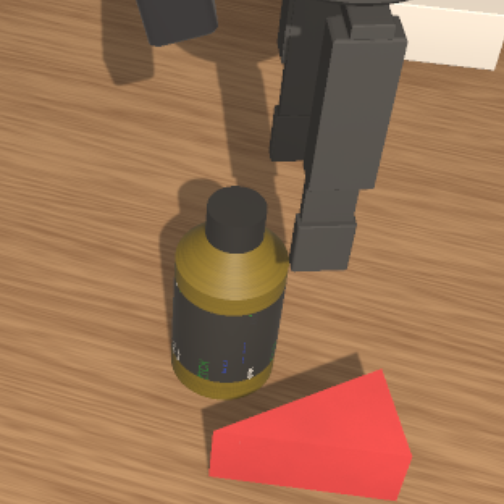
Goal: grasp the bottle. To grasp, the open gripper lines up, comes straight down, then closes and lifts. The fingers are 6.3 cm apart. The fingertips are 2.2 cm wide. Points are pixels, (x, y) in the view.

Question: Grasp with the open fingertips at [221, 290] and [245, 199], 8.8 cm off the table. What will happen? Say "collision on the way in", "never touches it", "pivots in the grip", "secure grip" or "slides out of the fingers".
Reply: secure grip
